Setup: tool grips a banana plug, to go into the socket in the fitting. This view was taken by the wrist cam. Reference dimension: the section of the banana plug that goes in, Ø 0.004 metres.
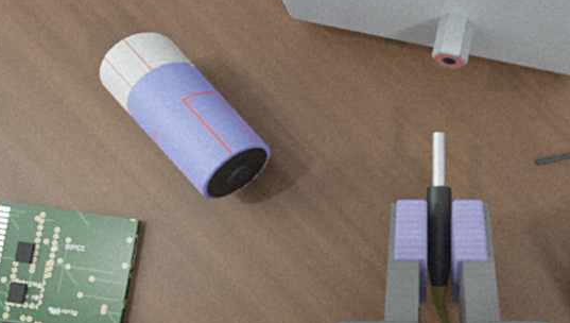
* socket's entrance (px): x=449, y=61
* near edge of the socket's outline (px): x=449, y=57
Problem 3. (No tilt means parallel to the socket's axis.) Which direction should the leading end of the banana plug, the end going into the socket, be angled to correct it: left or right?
right
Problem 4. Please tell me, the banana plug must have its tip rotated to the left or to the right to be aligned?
To the right.
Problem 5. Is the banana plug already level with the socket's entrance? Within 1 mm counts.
no
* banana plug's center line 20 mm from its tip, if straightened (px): x=425, y=193
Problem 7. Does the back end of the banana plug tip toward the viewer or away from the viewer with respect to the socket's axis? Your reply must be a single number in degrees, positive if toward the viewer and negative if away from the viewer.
+1
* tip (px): x=438, y=132
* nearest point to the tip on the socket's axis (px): x=435, y=122
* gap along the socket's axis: 19.4 mm
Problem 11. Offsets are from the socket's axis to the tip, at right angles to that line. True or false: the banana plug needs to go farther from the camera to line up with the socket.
False
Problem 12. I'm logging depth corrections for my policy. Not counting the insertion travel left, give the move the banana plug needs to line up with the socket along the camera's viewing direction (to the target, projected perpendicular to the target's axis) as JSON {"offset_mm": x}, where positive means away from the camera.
{"offset_mm": -9.3}
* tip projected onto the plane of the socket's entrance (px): x=451, y=75
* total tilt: 12°
